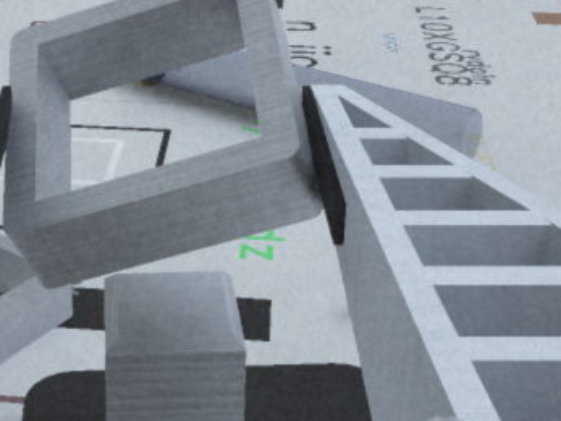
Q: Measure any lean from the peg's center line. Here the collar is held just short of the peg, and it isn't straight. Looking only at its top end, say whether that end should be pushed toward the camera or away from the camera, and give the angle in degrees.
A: Away from the camera, 22.6°
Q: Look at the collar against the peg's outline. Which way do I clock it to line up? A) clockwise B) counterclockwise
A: B
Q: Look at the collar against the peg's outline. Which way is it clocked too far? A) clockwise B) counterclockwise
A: A
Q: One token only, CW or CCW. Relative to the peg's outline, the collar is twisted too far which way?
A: CW
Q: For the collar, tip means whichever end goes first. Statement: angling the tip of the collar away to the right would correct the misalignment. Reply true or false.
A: false
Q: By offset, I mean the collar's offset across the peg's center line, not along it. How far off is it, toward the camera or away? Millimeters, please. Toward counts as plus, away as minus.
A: +6.8 mm
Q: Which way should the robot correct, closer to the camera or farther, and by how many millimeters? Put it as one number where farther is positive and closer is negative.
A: +6.8 mm
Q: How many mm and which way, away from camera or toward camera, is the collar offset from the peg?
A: 6.8 mm toward the camera.
